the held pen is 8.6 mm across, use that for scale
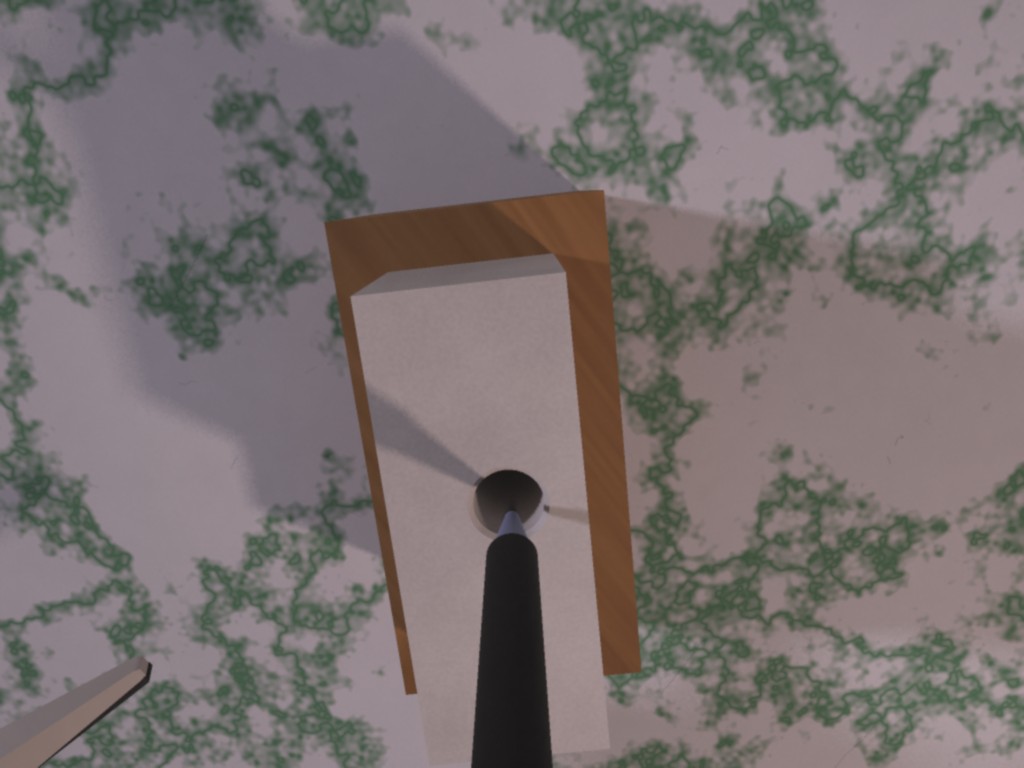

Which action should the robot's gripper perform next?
It's lined up and straight, so guide it straight in.
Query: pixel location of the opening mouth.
(508, 505)
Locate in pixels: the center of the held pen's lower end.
(511, 506)
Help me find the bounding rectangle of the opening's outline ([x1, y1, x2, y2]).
[472, 471, 544, 537]
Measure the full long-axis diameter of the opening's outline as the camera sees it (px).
72 px
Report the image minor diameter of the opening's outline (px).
66 px
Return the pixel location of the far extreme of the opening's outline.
(508, 537)
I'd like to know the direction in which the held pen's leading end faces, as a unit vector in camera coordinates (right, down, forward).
[0.00, -0.25, 0.97]
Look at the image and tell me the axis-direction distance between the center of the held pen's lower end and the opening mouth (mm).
1 mm
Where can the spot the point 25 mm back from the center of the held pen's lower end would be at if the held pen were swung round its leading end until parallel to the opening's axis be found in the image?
(511, 571)
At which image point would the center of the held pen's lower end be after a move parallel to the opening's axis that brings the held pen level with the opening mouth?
(511, 503)
